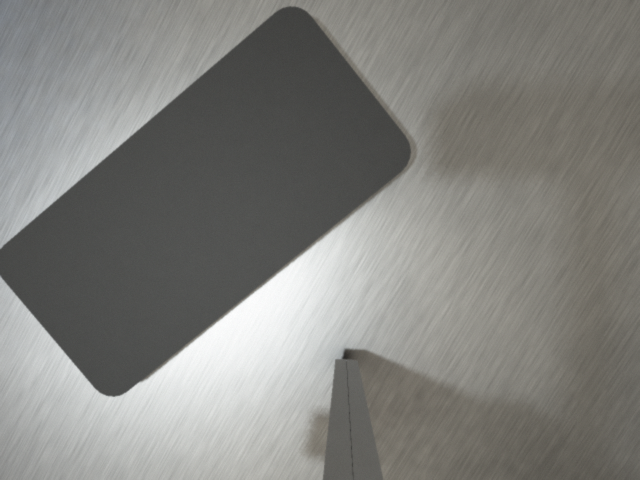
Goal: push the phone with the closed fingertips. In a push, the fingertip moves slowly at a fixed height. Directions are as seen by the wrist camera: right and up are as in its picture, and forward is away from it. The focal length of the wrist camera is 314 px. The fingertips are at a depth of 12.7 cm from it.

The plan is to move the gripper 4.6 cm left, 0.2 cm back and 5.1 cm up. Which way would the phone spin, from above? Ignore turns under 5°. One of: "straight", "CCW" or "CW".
straight
